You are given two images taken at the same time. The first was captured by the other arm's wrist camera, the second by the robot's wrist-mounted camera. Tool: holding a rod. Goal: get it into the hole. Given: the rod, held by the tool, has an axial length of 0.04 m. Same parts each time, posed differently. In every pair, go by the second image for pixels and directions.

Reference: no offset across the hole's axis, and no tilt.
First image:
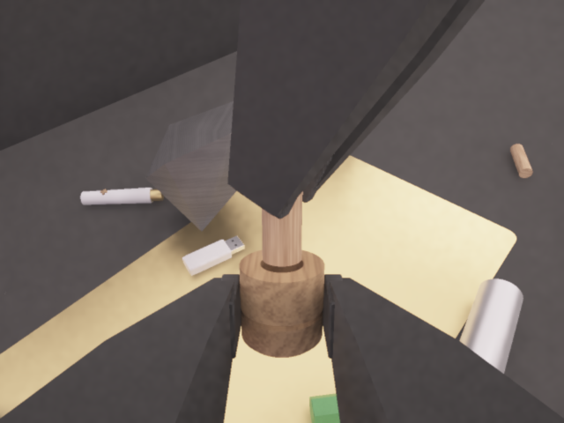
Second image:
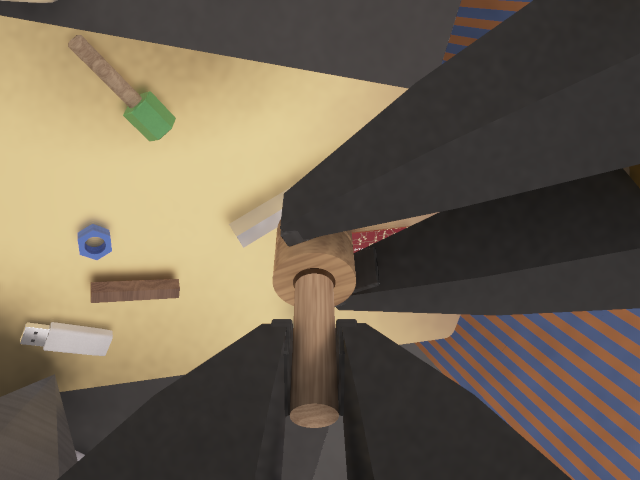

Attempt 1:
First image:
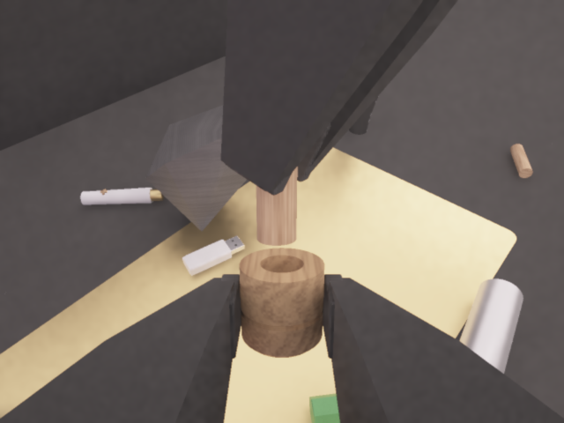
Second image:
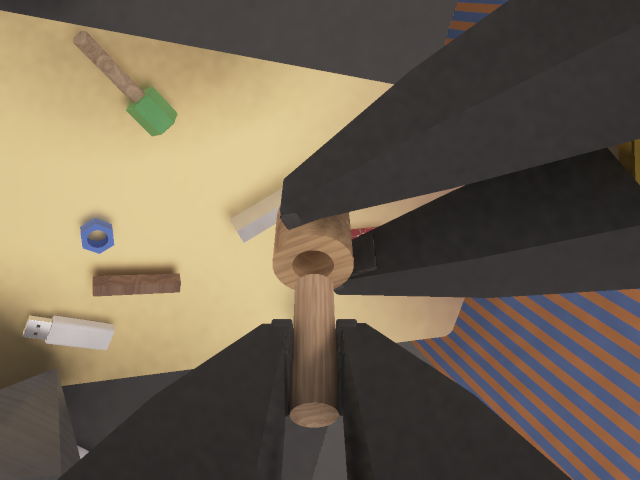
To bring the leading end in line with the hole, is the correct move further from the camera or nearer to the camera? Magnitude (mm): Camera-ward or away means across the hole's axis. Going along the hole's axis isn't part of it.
1.5 mm nearer

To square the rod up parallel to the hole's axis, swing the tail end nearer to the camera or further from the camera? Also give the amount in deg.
0°

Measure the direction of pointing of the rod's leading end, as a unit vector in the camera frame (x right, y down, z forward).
[-0.01, -0.66, 0.75]

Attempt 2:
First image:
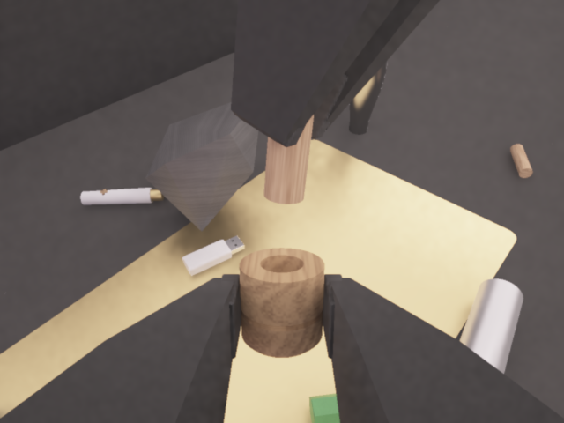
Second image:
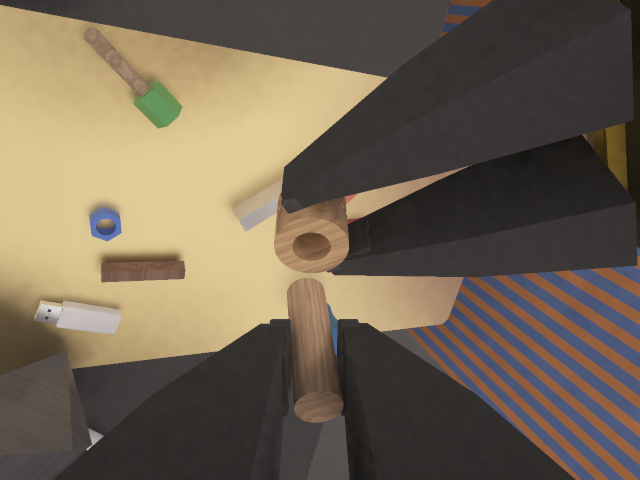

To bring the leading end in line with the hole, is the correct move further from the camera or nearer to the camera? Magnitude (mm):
0.2 mm nearer

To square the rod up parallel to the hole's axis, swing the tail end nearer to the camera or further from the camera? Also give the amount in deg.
8° further

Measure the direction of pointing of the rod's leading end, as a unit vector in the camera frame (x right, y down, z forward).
[-0.10, -0.56, 0.83]

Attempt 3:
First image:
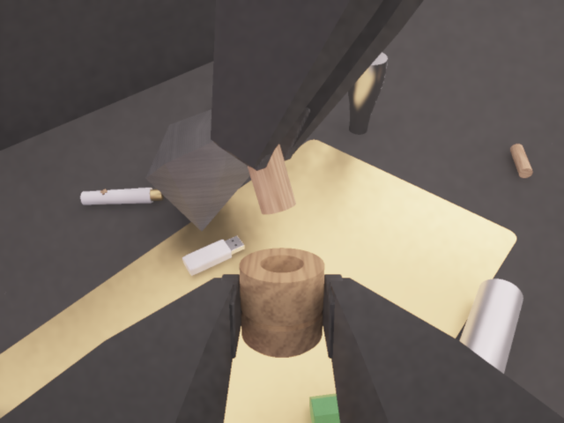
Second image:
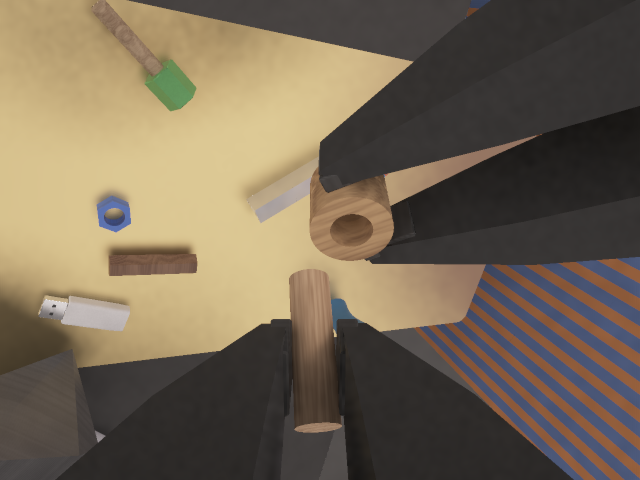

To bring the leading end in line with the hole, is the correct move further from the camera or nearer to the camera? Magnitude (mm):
6.4 mm nearer

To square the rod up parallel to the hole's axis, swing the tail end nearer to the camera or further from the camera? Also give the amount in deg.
16° nearer

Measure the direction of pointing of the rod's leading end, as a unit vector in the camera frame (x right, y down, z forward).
[-0.07, -0.84, 0.53]
